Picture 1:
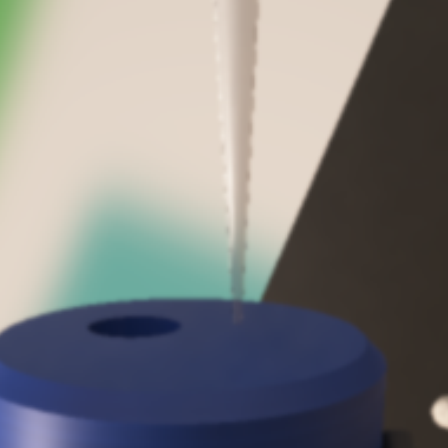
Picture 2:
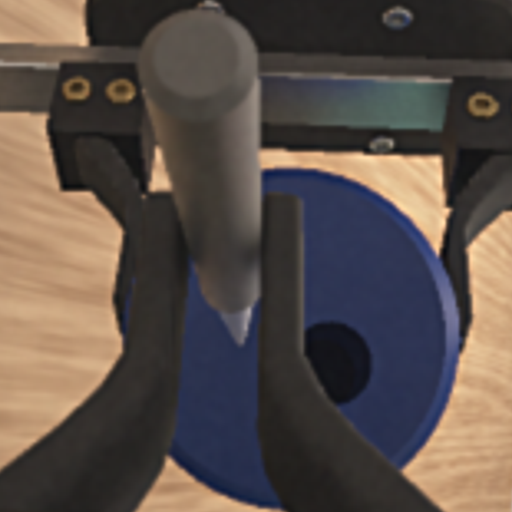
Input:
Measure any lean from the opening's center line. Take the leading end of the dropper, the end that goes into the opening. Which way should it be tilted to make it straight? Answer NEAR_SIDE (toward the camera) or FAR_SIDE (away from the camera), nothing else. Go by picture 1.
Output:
NEAR_SIDE

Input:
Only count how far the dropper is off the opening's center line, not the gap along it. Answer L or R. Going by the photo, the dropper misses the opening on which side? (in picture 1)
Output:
R

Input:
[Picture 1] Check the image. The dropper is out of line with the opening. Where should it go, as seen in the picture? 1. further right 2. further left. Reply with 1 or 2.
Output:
2

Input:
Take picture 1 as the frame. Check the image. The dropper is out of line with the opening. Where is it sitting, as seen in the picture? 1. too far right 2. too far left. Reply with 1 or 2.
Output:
1

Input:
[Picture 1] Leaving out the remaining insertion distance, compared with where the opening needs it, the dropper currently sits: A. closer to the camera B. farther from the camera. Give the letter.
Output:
A

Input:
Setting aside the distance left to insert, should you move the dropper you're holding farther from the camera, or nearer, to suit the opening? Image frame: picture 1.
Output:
Farther

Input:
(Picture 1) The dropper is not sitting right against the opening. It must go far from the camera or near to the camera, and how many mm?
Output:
Far from the camera, by 2.7 mm.
